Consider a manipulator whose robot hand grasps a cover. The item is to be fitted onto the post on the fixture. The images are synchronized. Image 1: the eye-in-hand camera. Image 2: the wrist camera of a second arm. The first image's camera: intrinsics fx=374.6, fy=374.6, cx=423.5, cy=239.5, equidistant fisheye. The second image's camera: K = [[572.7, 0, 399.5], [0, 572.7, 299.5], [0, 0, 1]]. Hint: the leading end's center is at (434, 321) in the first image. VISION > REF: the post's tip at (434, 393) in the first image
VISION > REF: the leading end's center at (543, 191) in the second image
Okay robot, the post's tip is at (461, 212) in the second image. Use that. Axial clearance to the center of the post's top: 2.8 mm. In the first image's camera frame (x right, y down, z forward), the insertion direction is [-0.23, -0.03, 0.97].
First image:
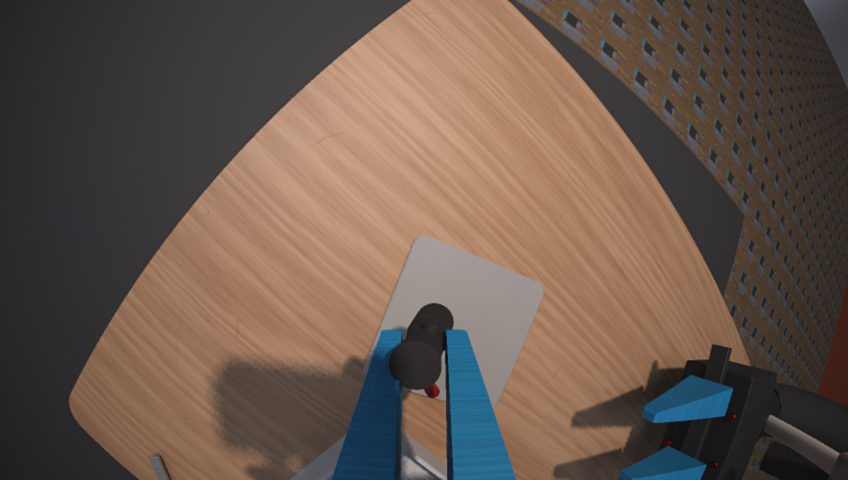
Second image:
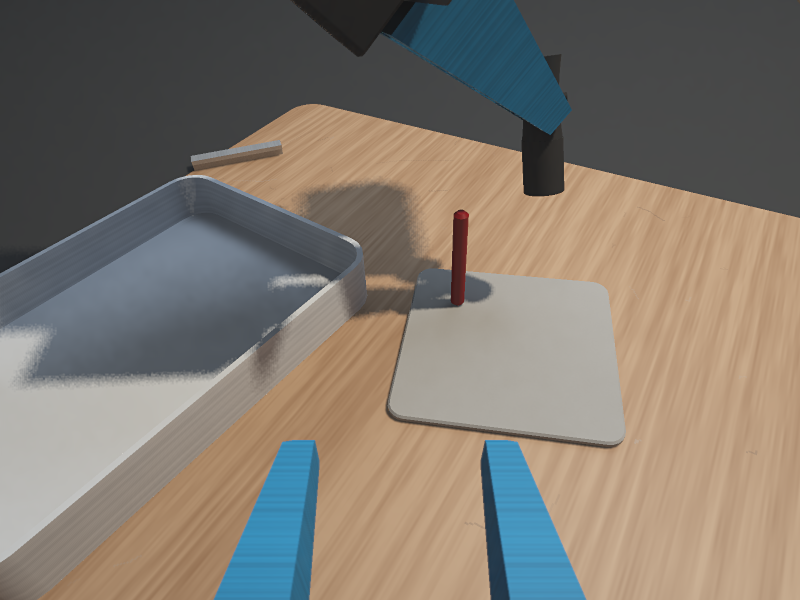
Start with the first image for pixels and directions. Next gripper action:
Tilt the cover's back end 21.4° right, pivoting on its leading end. Move the cover 0.7 mm right and 33.1 mm down in the image. Then guide it straight on.
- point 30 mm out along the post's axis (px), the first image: (455, 427)
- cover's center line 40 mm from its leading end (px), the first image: (419, 355)
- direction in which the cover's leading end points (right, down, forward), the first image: [0.14, -0.04, 0.99]
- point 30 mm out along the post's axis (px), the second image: (464, 139)
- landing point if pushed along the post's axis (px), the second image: (542, 198)
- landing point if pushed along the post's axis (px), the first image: (432, 319)
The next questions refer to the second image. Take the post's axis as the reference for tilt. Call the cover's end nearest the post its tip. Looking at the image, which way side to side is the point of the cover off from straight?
Right
